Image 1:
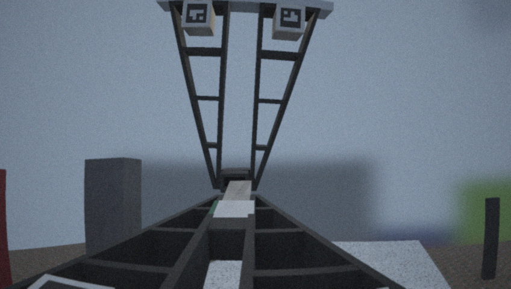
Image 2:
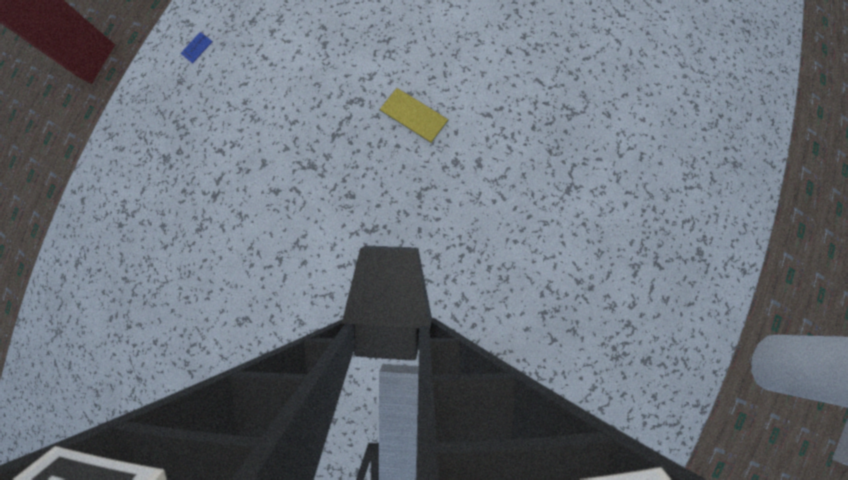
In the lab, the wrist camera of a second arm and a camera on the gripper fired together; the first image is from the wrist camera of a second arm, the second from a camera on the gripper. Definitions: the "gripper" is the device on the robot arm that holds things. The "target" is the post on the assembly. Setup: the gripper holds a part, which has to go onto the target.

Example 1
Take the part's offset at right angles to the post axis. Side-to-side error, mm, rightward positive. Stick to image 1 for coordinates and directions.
-4.2 mm
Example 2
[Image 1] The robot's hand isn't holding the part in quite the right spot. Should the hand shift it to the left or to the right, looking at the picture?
It should shift it to the right.
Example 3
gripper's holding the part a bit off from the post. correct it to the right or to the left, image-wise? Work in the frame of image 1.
to the right
